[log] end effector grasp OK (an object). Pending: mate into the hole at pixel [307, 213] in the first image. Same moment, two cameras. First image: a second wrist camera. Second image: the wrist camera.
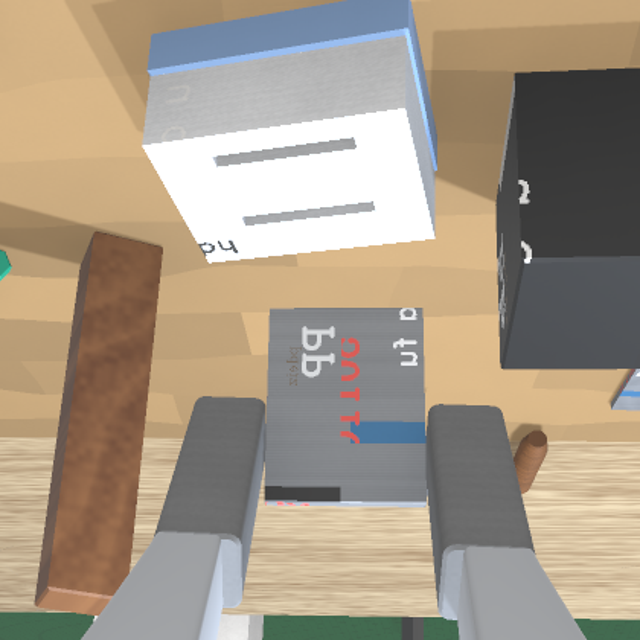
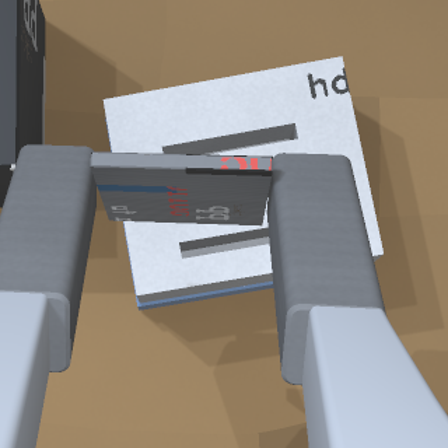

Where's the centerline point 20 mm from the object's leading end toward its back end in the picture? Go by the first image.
(345, 429)
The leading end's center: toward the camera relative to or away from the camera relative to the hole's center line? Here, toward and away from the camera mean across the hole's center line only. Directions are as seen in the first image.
toward
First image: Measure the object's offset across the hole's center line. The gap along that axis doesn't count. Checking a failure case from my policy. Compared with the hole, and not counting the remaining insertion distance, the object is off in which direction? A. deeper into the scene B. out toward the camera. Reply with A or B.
B
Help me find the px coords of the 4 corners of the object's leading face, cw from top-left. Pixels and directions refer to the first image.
(269, 307), (423, 307), (421, 313), (270, 313)
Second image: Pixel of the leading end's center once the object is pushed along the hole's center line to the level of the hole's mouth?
(185, 245)
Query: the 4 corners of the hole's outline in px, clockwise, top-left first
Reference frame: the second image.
(161, 146), (295, 123), (298, 138), (164, 162)
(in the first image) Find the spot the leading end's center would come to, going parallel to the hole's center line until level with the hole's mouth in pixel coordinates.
(350, 146)
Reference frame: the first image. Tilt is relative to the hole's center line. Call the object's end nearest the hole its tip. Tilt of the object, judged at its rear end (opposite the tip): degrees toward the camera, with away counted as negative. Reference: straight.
-4°
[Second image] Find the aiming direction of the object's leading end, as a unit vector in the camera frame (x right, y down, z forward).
[0.12, 0.24, 0.96]
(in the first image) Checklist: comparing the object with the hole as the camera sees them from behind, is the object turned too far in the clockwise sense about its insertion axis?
Yes
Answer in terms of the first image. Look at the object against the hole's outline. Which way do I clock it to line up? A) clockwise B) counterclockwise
B
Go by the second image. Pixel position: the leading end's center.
(185, 217)
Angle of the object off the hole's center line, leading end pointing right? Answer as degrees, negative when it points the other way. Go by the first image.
-1
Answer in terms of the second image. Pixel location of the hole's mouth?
(229, 142)
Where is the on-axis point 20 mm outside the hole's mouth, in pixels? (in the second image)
(234, 116)
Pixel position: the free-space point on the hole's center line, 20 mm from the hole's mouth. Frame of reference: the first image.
(303, 307)
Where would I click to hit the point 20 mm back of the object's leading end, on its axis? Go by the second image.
(182, 184)
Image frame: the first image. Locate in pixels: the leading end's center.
(345, 310)
